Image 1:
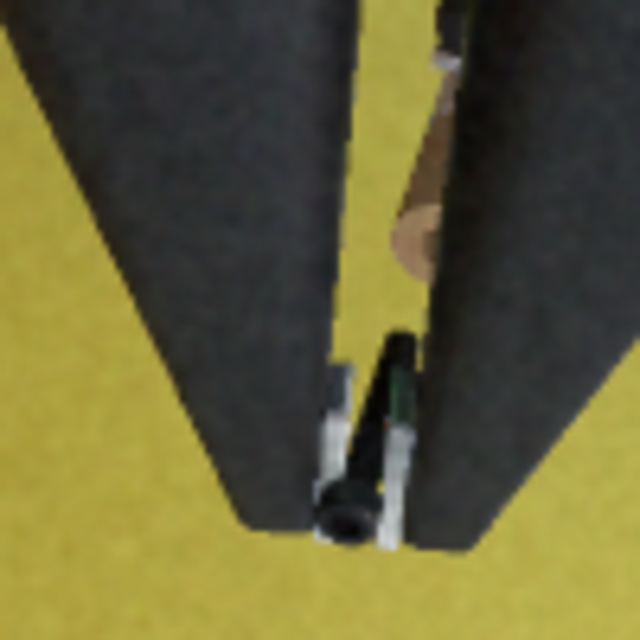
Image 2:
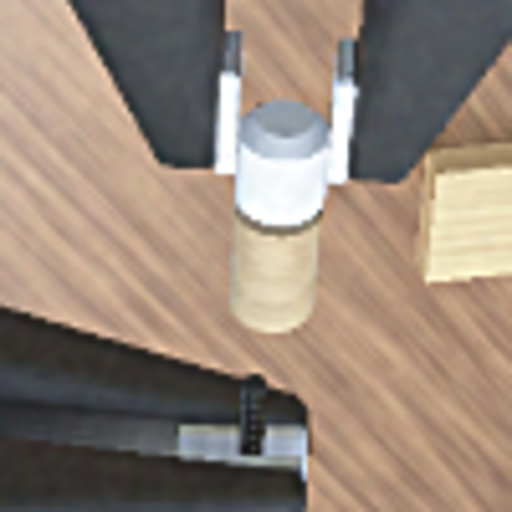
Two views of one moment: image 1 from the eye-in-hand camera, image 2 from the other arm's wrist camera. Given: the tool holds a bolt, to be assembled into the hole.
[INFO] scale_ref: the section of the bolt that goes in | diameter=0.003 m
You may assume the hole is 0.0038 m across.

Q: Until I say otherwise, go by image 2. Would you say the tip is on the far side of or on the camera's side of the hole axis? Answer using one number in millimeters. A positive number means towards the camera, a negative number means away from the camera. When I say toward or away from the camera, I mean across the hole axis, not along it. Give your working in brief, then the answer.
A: Image 2: tip at (254, 383), hole at (271, 301)
Image 1: tip at (403, 342), hole at (440, 247)
Let g be the gap along the axis, d the offset away from image 2's camera, and s the offset to the right in image 2
s ≈ -1.1 mm
In image 2 it looks 8.7 mm out along the axis: 0.69 g - 0.72 d = 8.7
In image 1 it looks -0.6 mm across the axis (right is positive): -0.99 d + 0.12 s = -0.6
Solving: g = 13.1 mm, d = 0.5 mm
Final answer: -0.5

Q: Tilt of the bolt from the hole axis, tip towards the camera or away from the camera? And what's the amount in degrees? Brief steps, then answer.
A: Tip at (254, 383)
10 mm back along its center line: (251, 443)
If it were straight, that would be at (250, 443)
The difference has a component of 0.2 px away from the camera
At about 7.22 px/mm, that's 0.2 / 7.22 = 0.0 mm
Its rear end leans asin(0.0 / 10) = 0° that way
Final answer: 0 degrees
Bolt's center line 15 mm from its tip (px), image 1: (360, 478)
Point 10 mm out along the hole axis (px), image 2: (266, 367)
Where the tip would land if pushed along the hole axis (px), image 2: (260, 296)
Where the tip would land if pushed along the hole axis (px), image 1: (436, 235)
